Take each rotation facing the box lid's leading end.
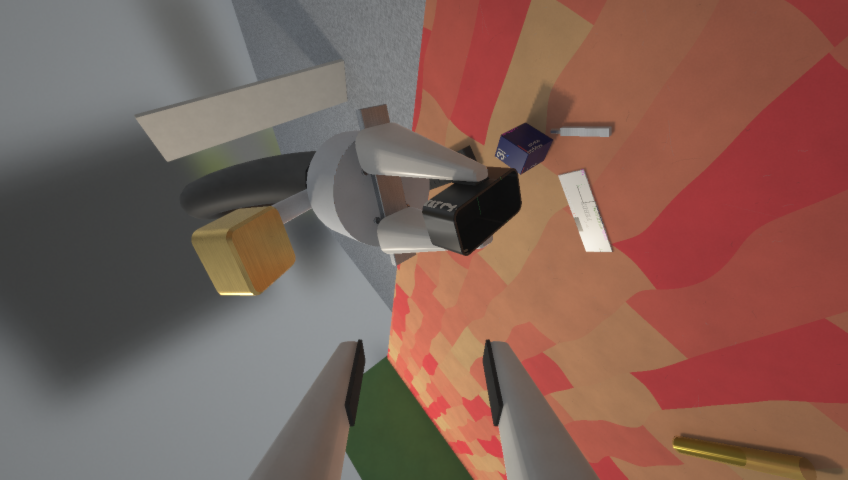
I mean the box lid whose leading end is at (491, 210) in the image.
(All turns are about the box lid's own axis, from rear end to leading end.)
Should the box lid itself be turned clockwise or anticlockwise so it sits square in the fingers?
clockwise

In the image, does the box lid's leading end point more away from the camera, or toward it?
toward
